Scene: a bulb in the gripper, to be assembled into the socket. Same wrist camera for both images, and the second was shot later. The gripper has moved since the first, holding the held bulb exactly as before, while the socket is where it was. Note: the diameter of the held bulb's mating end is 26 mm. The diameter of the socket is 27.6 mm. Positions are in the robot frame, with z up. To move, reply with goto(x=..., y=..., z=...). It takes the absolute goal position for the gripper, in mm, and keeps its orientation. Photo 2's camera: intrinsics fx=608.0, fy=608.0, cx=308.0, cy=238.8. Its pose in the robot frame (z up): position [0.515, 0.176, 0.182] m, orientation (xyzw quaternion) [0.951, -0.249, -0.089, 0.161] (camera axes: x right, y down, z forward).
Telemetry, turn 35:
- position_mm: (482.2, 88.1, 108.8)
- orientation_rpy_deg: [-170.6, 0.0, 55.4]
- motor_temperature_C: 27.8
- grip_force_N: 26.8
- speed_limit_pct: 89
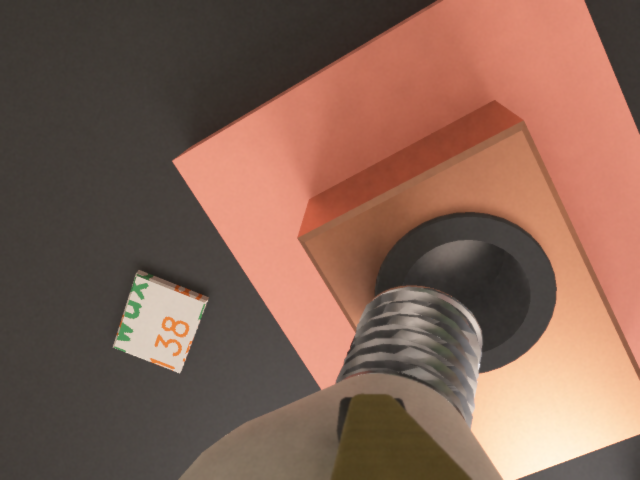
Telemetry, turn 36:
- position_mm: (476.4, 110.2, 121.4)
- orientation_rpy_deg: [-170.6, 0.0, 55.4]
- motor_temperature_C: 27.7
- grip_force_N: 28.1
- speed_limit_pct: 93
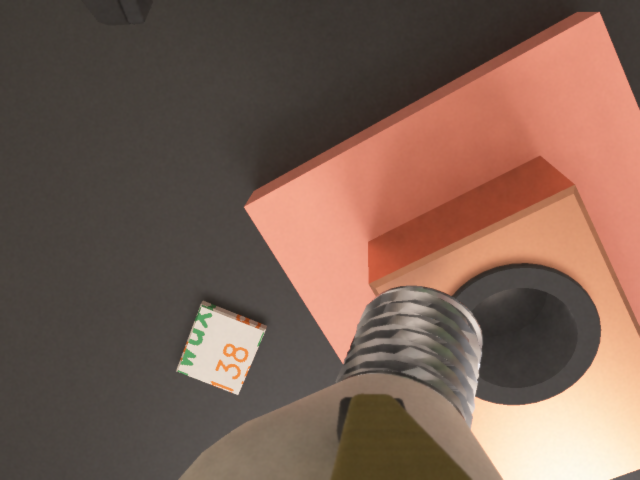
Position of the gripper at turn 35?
(482.2, 88.1, 108.8)
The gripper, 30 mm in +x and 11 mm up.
goto(x=506.4, y=110.2, z=132.4)
